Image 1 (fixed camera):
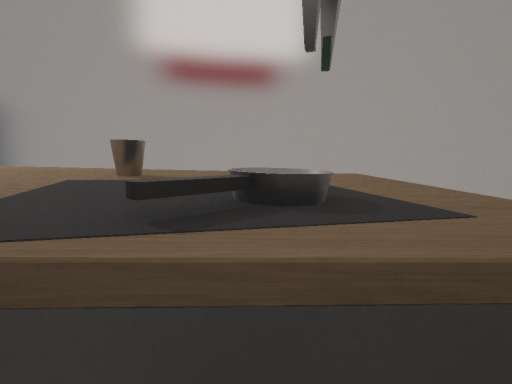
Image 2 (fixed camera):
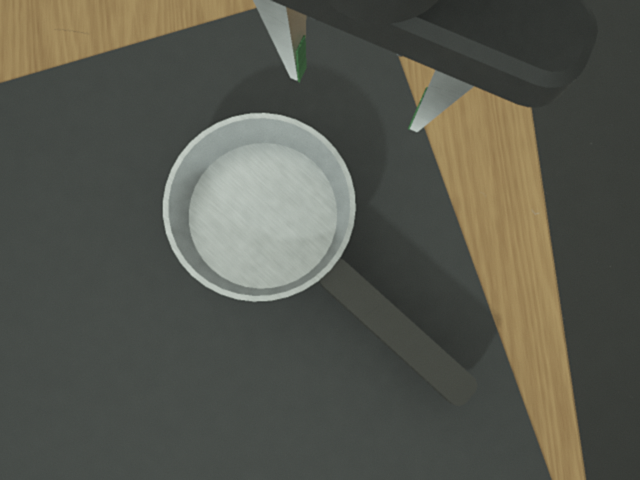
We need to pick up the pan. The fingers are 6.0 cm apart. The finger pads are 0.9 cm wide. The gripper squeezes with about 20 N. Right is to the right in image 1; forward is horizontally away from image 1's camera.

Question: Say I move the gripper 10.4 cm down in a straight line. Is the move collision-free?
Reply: Yes.
